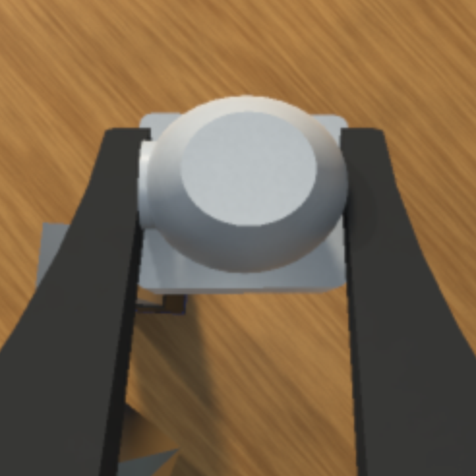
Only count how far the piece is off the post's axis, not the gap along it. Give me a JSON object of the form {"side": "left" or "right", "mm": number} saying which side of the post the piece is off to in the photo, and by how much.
{"side": "right", "mm": 31.2}

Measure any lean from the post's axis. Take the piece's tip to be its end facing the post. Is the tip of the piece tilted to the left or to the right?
The tip is tilted to the left.

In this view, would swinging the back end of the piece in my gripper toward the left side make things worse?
No

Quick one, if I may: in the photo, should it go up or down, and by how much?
Down, 4.3 mm

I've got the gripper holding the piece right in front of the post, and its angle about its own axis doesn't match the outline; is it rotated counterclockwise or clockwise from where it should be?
It's rotated 4° counterclockwise from where it should be.

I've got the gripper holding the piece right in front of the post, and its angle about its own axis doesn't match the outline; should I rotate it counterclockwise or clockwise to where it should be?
Rotate it 4° clockwise.

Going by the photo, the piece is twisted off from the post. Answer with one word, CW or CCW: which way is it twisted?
CCW
